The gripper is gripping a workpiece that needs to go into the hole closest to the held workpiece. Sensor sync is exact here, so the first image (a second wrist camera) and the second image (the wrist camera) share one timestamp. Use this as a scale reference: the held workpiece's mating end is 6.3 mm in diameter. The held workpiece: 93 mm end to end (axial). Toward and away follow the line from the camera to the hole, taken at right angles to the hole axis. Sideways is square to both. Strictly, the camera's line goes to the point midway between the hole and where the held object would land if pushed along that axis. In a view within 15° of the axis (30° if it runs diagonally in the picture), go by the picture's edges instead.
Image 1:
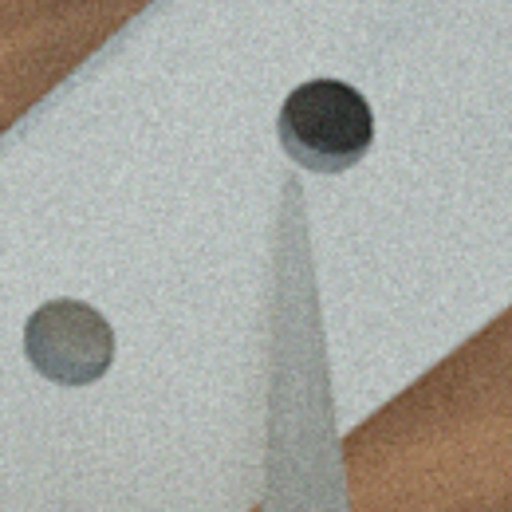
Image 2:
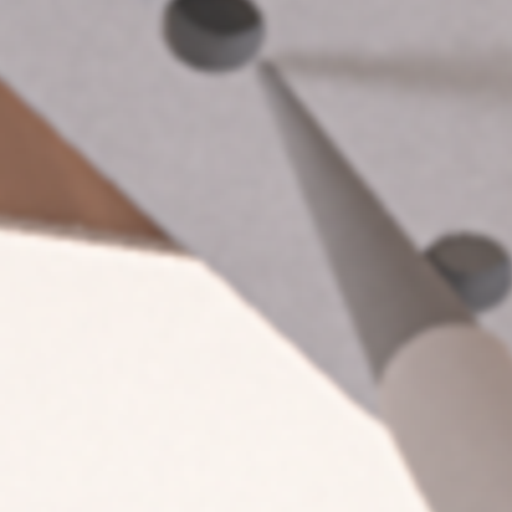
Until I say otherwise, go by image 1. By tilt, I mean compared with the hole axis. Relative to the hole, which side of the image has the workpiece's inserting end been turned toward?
Left
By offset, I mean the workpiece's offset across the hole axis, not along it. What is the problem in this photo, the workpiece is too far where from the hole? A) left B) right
A
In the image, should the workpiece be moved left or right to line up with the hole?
Right
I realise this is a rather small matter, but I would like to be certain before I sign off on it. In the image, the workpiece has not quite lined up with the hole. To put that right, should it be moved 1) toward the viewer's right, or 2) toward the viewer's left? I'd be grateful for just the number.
1
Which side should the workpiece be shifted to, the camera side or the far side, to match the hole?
The camera side, 3.9 mm.
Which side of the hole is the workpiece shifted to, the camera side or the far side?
The far side, 3.9 mm.
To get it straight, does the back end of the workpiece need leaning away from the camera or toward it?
Toward the camera
